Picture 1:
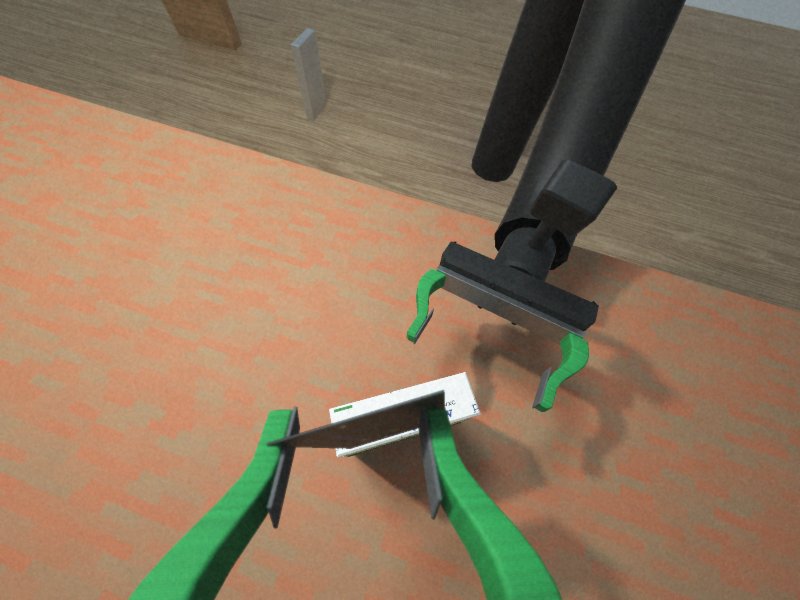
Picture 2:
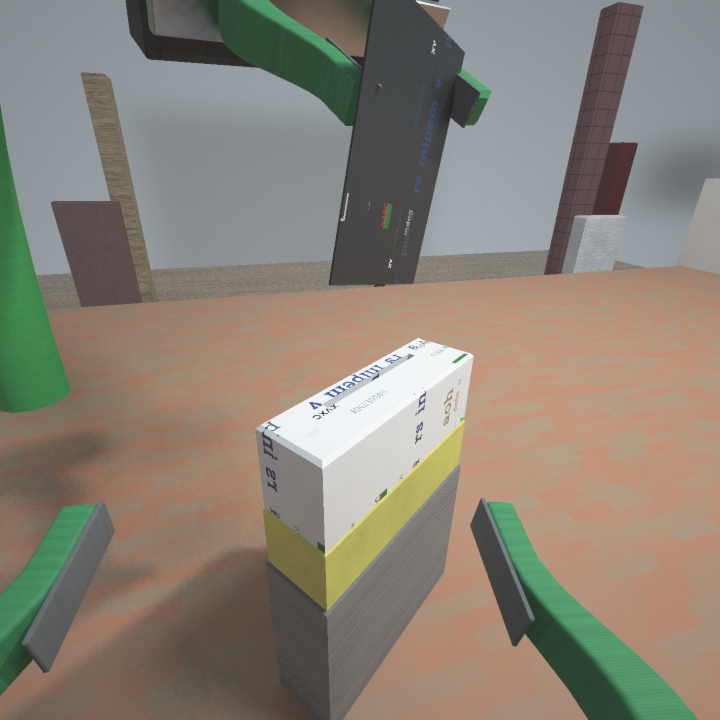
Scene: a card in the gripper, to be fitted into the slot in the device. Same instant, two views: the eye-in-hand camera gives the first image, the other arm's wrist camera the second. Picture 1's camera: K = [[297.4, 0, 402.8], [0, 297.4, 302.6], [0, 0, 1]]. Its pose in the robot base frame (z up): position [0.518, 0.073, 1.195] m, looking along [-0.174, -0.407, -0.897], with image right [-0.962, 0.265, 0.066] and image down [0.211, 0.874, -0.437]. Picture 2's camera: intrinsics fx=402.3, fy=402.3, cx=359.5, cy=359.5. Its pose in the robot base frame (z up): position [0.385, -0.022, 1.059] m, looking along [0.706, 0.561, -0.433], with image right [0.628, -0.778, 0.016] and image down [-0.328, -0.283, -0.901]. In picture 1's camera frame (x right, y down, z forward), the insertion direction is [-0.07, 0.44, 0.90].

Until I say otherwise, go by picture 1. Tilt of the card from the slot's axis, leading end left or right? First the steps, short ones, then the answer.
Leading end at (398, 433)
50 mm back along its center line: (380, 426)
If it were straight, that would be at (404, 428)
The difference has a component of 24.3 px left
At about 2.52 px/mm, that's 24.3 / 2.52 = 9.6 mm
Its rear end leans asin(9.6 / 50) = 11° that way, so its leading end points right
Answer: Right
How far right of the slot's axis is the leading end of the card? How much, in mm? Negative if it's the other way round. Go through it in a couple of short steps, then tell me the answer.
Leading end at (398, 433), slot at (406, 420)
Gap along the axis ≈ 34.2 mm
Pushed straight in, it lands at (395, 435)
Its miss has a component of 10.8 px left
Scale that way ≈ 1.52 px/mm
Offset = 10.8 / 1.52 = 7.1 mm
Answer: -7.1
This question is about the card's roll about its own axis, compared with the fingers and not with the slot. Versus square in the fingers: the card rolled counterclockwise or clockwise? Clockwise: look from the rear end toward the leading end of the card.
Counterclockwise
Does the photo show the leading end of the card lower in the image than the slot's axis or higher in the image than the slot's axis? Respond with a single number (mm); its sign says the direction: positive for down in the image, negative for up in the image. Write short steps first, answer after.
Leading end at (398, 433), slot at (406, 420)
Gap along the axis ≈ 34.2 mm
Pushed straight in, it lands at (395, 435)
Its miss has a component of 15.3 px down in the image
Scale that way ≈ 1.65 px/mm
Offset = 15.3 / 1.65 = 9.3 mm
Answer: 9.3
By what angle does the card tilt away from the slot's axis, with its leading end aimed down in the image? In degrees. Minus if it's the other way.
1
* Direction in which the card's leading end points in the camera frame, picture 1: [0.13, 0.44, 0.89]
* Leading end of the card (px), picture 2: (376, 284)
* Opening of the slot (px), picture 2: (373, 377)
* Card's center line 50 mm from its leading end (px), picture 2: (404, 141)
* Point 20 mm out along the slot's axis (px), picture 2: (375, 329)
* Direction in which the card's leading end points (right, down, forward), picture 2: [-0.18, 0.93, 0.33]
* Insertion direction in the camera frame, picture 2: [-0.02, 0.90, 0.43]
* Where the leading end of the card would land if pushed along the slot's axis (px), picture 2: (373, 364)
